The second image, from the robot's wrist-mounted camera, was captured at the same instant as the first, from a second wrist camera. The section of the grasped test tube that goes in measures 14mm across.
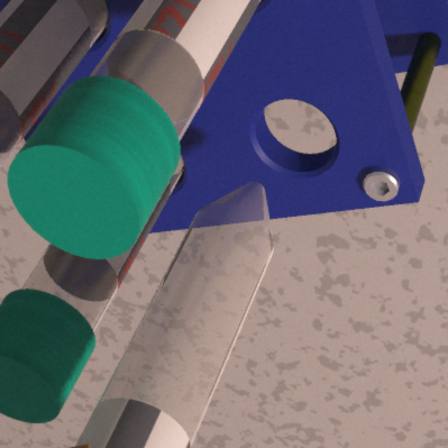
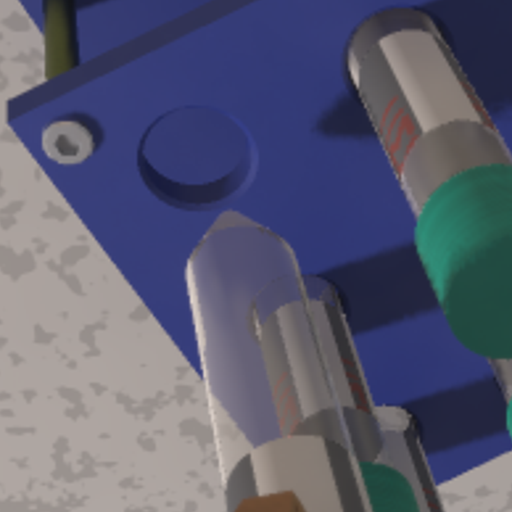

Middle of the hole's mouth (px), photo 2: (198, 160)
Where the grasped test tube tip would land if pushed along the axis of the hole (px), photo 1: (281, 133)
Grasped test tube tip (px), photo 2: (230, 221)
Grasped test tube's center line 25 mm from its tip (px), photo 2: (256, 330)
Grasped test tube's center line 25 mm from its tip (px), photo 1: (207, 290)
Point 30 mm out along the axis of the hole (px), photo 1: (244, 249)
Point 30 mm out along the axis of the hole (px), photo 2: (224, 275)
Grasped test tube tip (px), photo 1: (255, 189)
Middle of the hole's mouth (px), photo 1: (294, 139)
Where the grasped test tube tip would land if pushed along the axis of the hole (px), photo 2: (216, 162)
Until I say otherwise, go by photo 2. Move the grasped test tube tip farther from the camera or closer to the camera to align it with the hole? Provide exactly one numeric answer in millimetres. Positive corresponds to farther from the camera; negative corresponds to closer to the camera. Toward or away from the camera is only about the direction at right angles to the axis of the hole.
-0.9
